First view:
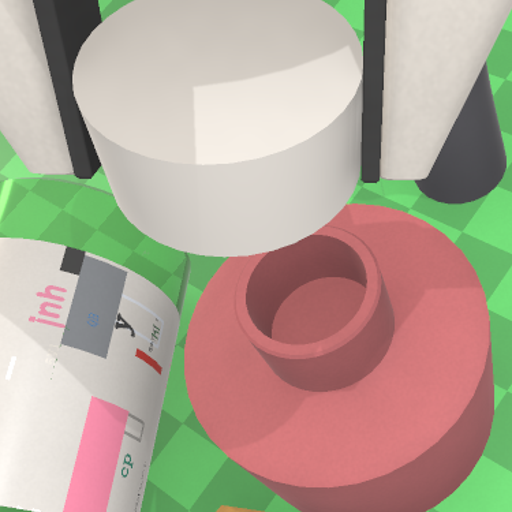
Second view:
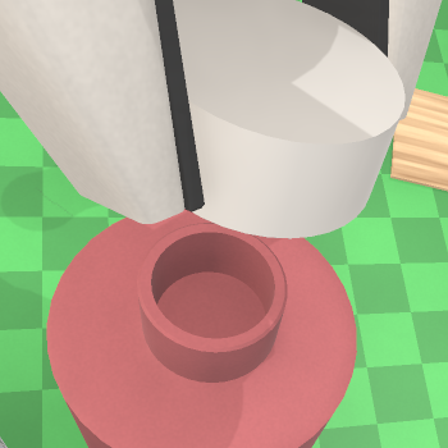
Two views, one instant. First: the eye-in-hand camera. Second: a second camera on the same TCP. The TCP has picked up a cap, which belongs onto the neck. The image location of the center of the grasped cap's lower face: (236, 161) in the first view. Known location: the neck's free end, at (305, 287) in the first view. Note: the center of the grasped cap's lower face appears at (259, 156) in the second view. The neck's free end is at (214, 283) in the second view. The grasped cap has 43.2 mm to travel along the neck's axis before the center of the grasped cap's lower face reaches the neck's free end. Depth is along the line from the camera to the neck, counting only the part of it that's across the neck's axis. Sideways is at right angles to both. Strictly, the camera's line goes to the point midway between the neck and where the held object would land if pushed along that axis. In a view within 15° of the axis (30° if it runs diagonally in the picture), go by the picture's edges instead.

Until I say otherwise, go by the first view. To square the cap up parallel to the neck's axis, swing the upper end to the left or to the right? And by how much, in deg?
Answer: left, 14 deg
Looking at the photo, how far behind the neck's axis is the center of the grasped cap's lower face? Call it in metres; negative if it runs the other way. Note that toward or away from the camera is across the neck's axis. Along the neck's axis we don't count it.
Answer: -0.0053
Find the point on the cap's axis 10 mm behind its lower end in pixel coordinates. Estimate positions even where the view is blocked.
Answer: (225, 100)
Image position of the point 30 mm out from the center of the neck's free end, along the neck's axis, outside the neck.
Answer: (255, 194)
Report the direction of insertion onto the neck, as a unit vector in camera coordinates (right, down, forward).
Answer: [0.22, 0.37, 0.90]
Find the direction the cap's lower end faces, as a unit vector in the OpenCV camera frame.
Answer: [0.00, 0.49, 0.87]
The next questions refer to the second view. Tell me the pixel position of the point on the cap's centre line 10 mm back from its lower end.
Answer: (271, 96)
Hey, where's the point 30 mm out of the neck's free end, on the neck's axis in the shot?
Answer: (221, 195)
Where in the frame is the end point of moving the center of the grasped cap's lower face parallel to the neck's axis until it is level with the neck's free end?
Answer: (238, 294)
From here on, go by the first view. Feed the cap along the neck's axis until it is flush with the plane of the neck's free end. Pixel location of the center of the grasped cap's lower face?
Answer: (315, 308)
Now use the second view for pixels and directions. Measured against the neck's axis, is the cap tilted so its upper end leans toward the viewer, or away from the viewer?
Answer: away
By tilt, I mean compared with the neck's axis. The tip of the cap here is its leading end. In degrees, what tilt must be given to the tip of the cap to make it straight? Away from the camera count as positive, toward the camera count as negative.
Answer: +14°
